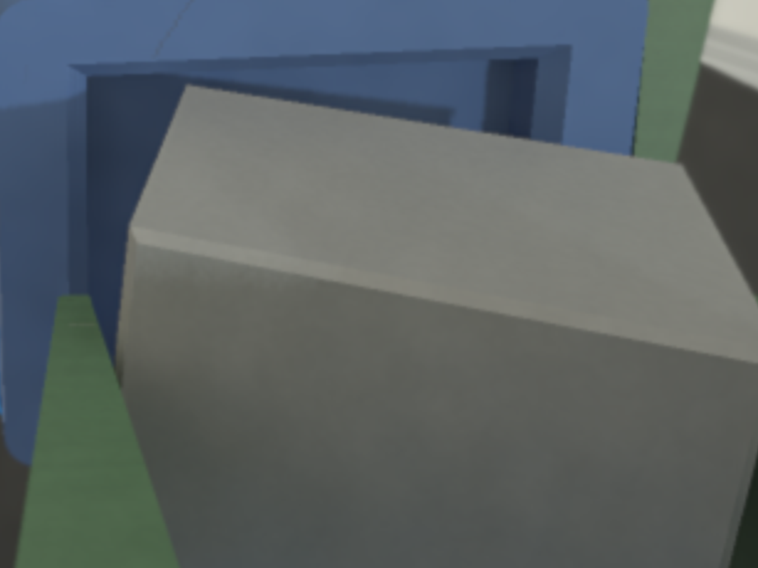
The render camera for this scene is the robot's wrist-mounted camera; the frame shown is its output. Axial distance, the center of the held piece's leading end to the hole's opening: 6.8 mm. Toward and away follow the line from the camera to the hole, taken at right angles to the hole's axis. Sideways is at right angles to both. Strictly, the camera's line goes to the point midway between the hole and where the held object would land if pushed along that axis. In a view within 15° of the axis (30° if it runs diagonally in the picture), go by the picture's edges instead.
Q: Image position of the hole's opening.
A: [310, 234]

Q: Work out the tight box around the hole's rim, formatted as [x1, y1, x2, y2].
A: [88, 66, 548, 391]

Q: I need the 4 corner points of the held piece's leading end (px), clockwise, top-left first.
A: [195, 91], [667, 168], [599, 476], [161, 380]

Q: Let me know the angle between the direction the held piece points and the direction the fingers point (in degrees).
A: 18°

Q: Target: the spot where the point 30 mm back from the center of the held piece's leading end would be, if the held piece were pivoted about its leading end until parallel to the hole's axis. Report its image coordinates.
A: [542, 514]

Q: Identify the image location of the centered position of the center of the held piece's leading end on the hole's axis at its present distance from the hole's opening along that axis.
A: [331, 272]

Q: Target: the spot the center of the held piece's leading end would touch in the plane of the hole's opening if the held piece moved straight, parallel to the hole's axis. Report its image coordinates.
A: [371, 244]

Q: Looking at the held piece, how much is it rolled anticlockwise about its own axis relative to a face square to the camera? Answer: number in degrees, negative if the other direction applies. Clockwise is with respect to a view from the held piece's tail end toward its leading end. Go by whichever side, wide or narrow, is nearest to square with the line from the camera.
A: -9

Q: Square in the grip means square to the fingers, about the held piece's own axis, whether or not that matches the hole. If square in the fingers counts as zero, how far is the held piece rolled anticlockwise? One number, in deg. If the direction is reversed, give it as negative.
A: -6

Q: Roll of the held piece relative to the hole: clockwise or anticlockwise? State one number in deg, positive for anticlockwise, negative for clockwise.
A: -5

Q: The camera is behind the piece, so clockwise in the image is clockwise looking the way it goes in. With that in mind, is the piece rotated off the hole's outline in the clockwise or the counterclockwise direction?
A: It's rotated off in the clockwise direction.

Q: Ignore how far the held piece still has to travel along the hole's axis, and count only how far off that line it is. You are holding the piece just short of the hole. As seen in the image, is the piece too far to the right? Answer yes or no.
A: Yes

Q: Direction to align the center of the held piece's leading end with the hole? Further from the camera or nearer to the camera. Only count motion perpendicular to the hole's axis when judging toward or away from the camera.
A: nearer

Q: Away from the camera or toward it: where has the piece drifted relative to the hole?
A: Away from it

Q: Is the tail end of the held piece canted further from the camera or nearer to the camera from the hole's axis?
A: nearer

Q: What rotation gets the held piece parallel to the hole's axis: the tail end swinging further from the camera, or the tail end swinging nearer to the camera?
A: further

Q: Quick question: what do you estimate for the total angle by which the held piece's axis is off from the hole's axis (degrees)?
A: 18°
